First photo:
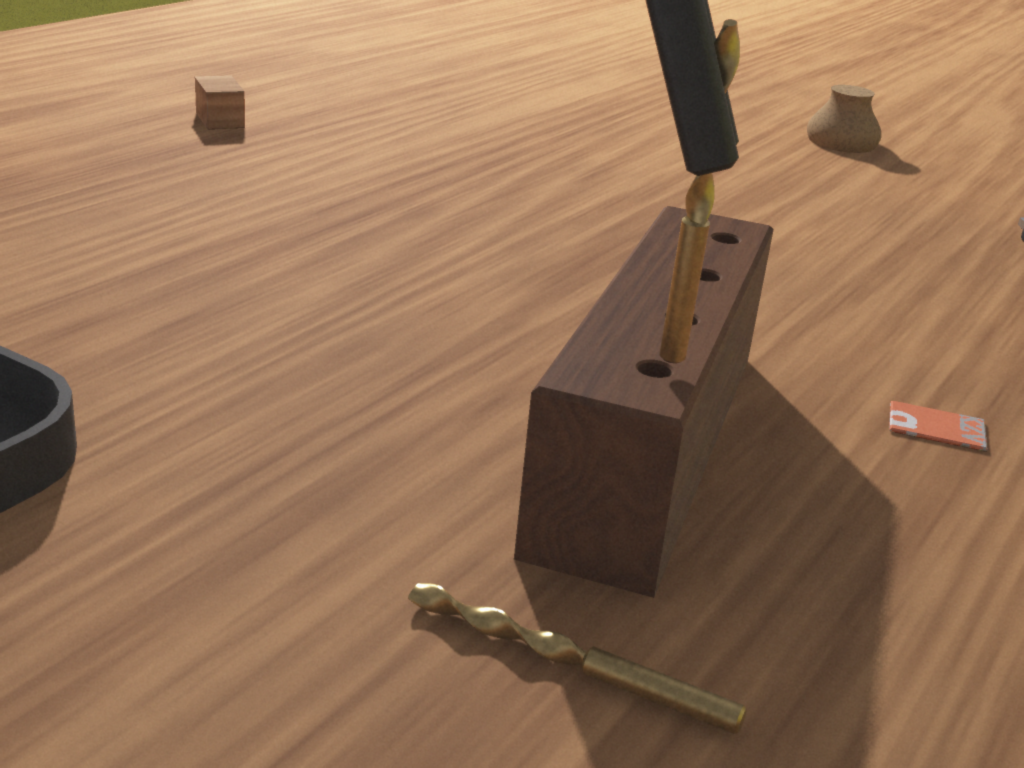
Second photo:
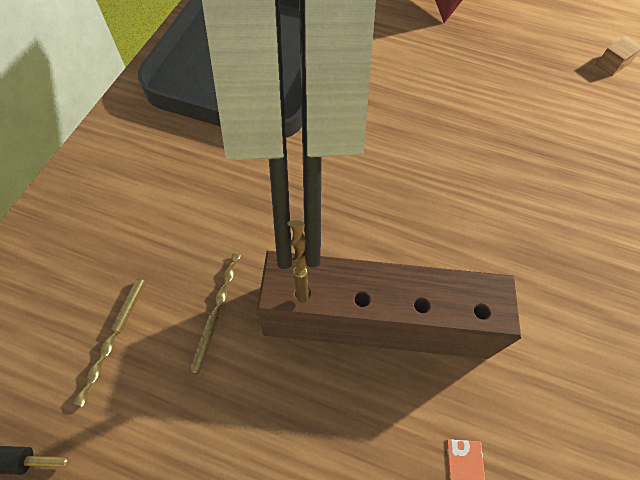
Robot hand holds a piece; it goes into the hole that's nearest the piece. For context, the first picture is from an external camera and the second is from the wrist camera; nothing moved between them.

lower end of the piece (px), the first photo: (672, 358)
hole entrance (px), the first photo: (654, 368)
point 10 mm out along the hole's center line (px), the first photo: (662, 322)
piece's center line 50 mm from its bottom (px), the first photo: (715, 106)
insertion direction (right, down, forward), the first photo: [-0.08, 0.88, 0.47]
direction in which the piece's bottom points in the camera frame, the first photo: [-0.09, 0.86, 0.50]
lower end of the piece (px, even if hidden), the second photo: (302, 297)
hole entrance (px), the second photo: (302, 293)
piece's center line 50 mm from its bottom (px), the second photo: (297, 245)
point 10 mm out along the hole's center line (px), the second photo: (302, 284)
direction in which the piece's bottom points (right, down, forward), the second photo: [0.00, 0.45, 0.89]
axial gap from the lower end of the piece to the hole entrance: 2.8 mm
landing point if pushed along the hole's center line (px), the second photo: (302, 299)
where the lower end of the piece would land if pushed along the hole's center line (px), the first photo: (670, 370)

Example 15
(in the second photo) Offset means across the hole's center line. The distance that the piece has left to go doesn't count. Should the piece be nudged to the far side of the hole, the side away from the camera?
Yes

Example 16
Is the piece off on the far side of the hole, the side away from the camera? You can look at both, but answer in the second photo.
No

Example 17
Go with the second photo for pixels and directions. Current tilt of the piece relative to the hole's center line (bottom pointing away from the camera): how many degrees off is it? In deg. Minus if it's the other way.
1

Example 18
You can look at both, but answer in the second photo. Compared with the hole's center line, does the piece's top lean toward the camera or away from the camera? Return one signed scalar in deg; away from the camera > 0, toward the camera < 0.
-1
